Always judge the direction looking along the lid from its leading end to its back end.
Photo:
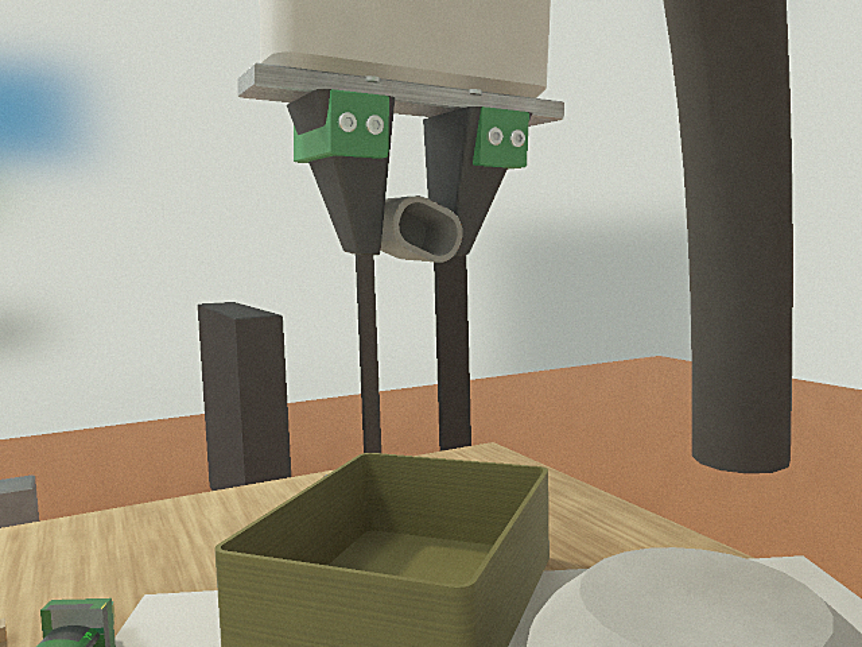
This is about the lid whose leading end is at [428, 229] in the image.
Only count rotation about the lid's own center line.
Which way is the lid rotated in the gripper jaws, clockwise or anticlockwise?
clockwise
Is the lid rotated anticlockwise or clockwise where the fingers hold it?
clockwise
